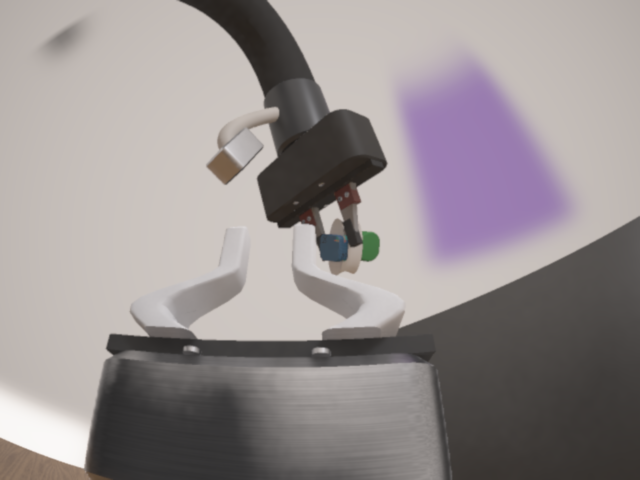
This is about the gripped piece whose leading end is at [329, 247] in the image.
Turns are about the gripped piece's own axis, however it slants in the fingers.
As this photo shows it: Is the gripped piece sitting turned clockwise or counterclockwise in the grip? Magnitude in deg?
27° clockwise
